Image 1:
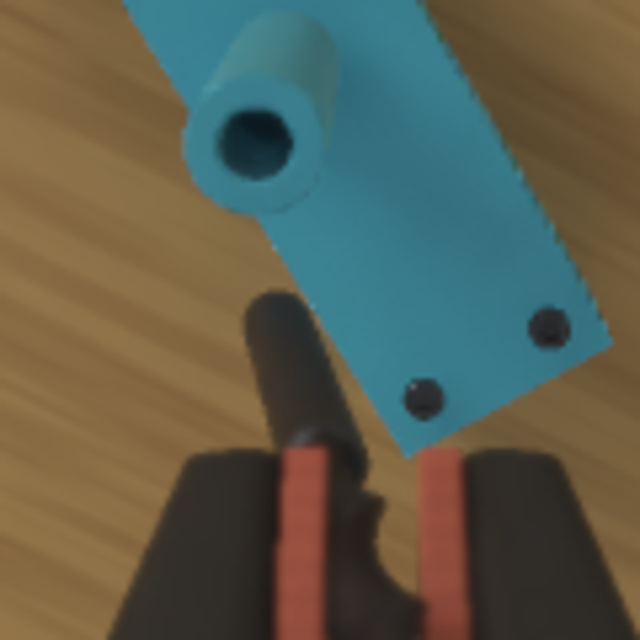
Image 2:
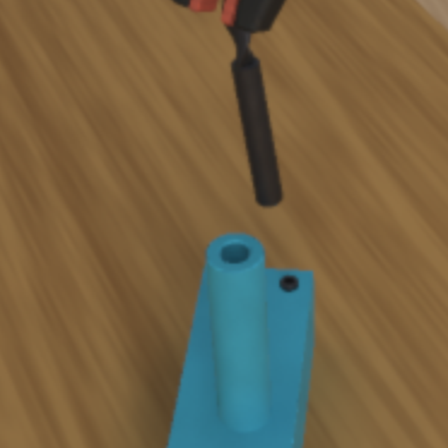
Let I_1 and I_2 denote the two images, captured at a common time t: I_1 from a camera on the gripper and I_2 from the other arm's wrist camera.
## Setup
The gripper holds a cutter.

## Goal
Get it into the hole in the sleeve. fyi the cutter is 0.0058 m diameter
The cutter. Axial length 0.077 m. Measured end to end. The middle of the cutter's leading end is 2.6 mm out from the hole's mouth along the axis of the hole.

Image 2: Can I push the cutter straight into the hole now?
Not yet. Tilt the cutter's rear end 6 degrees to the right and 5 degrees nearer to the camera, pivoting on its leading end. Shift the cutter 7.8 mm to the left and 12.2 mm nearer to the camera. Then push it straight in.
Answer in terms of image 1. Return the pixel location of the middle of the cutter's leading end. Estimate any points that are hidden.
(276, 322)
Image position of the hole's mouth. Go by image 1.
(255, 145)
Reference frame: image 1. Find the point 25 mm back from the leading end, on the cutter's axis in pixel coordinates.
(310, 421)
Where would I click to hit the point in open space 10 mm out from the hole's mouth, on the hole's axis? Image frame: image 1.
(247, 169)
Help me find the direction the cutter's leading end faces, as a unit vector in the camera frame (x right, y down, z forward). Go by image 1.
[-0.14, -0.30, 0.94]
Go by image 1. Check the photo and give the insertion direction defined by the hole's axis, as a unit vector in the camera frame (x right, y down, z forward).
[0.00, -0.30, 0.95]
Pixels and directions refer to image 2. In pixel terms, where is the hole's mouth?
(234, 251)
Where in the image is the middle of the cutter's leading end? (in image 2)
(270, 200)
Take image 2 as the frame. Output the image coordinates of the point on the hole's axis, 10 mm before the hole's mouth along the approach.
(232, 215)
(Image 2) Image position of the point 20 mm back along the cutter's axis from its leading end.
(255, 121)
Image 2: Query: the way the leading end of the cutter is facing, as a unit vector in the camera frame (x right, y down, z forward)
[0.15, 0.83, 0.53]
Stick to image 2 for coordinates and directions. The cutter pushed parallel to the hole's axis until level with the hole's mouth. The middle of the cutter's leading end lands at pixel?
(270, 209)
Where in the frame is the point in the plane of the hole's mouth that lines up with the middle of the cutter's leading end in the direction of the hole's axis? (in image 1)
(278, 314)
